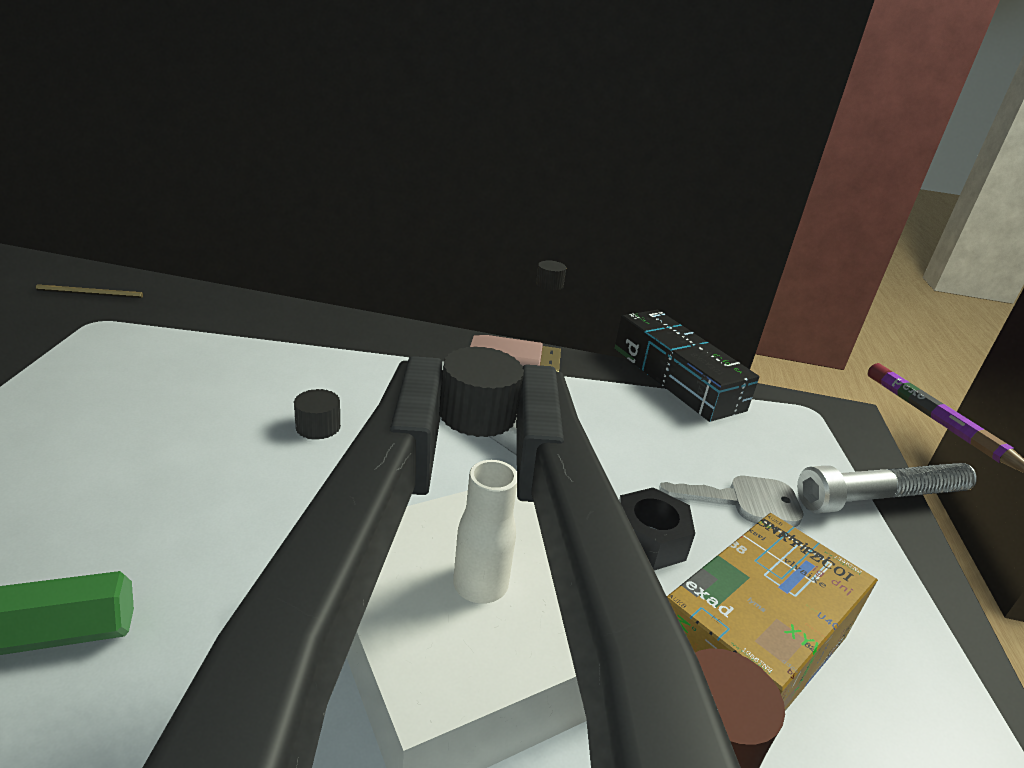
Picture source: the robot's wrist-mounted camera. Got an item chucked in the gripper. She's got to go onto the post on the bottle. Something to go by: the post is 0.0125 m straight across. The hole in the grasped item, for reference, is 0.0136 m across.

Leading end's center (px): x=477, y=413
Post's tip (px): x=493, y=474
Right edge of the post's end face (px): x=518, y=476
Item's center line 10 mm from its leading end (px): x=482, y=378
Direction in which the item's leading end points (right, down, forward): [-0.14, 0.84, 0.52]
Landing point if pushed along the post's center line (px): x=471, y=477

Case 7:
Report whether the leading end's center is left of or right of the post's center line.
Left

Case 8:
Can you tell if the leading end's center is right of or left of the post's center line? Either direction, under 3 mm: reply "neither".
Left

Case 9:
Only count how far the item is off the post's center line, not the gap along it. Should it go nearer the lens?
No
